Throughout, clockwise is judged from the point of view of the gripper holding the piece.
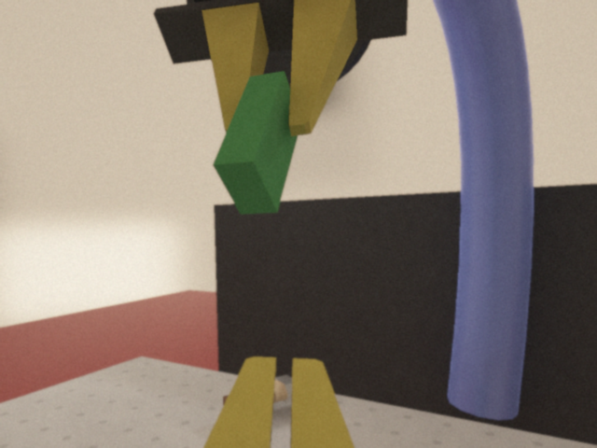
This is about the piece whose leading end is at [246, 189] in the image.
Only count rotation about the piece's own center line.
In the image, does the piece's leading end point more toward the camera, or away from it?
toward
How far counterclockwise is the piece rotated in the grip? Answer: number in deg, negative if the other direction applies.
-7
